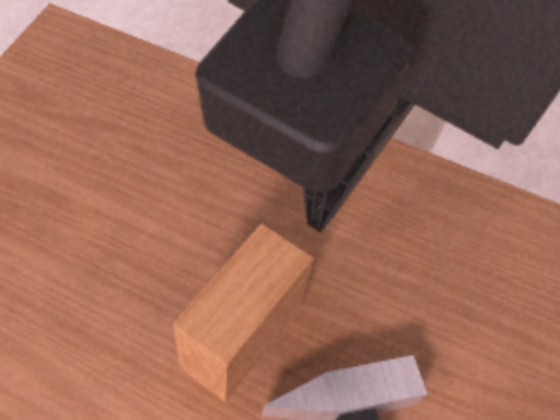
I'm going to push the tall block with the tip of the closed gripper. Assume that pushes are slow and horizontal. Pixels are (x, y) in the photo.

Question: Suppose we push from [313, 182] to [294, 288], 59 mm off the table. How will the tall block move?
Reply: It slides, and turns clockwise by about 20° (seen from above).
